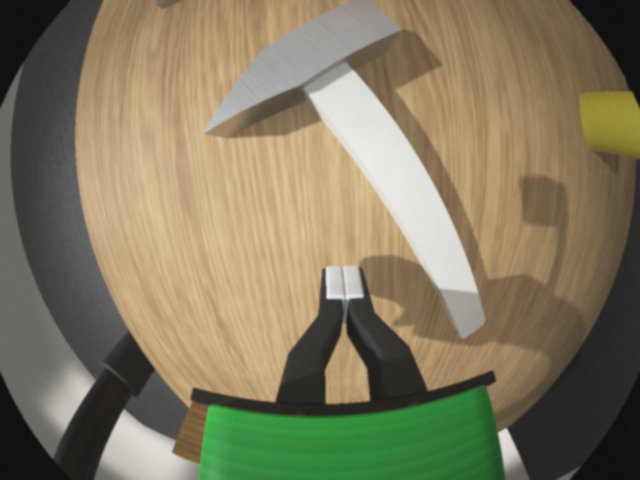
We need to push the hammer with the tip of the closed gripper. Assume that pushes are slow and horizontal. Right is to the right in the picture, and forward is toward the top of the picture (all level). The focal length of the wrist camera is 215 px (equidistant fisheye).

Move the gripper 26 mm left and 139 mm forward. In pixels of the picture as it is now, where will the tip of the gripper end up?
(292, 26)

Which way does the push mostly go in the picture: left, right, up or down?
up

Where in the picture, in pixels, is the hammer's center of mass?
(328, 75)

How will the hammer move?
It slides, and turns clockwise by about 25° (seen from above).

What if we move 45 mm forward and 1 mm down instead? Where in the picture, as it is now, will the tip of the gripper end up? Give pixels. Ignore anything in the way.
(344, 199)

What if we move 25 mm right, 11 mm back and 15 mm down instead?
(377, 283)
